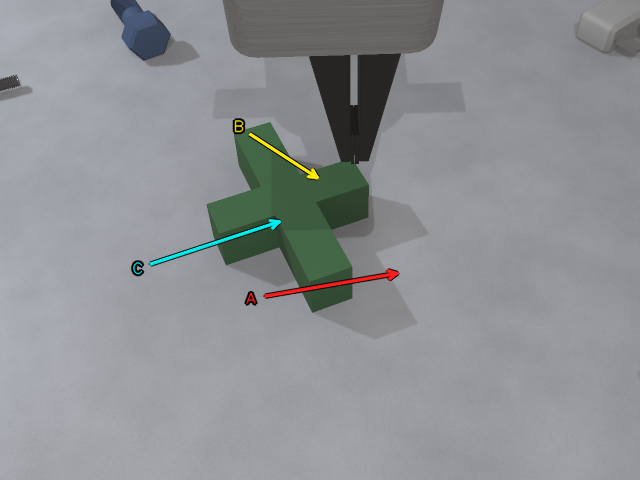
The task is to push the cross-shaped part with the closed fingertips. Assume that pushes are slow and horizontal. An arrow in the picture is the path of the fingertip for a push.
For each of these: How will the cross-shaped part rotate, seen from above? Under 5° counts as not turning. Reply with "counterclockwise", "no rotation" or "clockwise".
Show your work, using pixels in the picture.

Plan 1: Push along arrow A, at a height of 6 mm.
Center of mass: [289, 211]
Path: [265, 296] to [396, 273]
Looking along the push, its line passes 45 mm right of the center of mass.
Pushing on the right turns it counterclockwise.
Answer: counterclockwise
